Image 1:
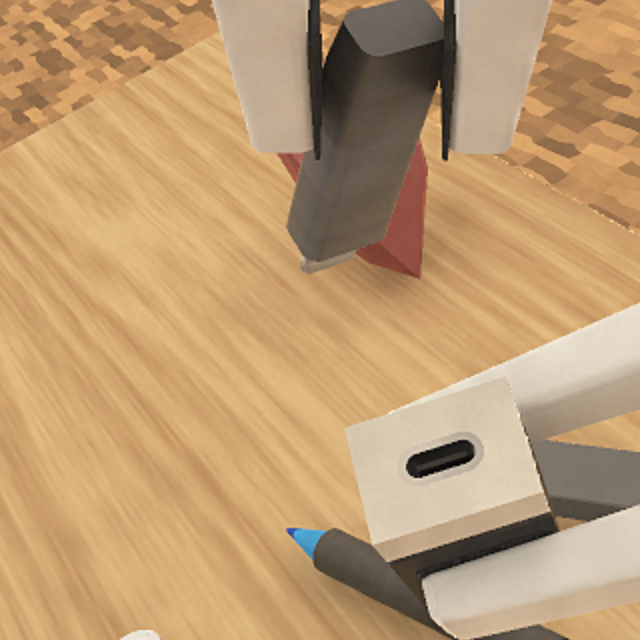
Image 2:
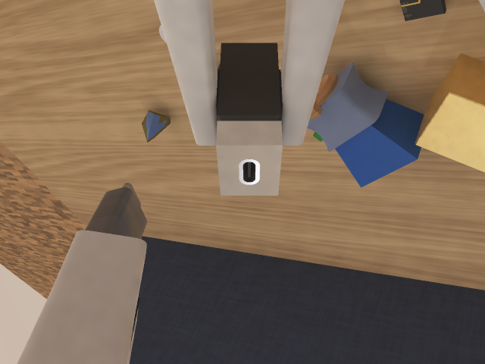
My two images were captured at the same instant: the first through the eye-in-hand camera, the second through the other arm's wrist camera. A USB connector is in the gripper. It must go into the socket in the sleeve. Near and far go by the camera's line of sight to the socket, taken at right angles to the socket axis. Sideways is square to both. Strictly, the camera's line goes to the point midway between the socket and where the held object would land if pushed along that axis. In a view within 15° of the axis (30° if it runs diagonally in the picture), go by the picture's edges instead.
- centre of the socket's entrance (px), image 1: (440,458)
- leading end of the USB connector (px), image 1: (326,260)
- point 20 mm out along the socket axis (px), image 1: (407,398)
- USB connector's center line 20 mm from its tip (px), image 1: (353,169)
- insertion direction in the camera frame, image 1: [0.22, 0.45, 0.86]
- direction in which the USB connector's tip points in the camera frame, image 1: [-0.21, 0.55, 0.81]
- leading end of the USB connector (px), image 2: (132,195)
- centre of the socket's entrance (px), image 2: (249,172)
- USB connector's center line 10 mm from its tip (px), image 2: (123,214)
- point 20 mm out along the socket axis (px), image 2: (249,239)
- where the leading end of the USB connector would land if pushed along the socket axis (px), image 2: (133,188)
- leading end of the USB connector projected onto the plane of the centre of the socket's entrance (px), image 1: (330,267)
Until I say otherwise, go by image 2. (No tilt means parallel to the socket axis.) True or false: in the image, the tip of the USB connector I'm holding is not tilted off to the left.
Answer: True
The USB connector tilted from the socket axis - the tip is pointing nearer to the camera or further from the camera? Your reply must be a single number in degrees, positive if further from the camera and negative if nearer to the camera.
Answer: 26
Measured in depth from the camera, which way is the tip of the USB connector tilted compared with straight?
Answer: Away from the camera
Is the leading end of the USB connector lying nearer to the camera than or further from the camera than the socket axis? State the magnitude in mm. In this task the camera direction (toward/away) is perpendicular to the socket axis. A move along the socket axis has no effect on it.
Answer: 12.5 mm further
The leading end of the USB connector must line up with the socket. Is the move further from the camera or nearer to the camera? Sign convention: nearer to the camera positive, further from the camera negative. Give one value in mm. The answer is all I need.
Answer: 12.5
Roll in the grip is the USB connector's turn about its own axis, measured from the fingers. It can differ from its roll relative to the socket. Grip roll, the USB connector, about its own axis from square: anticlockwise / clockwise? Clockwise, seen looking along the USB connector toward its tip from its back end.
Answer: anticlockwise
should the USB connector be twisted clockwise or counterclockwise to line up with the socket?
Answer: clockwise
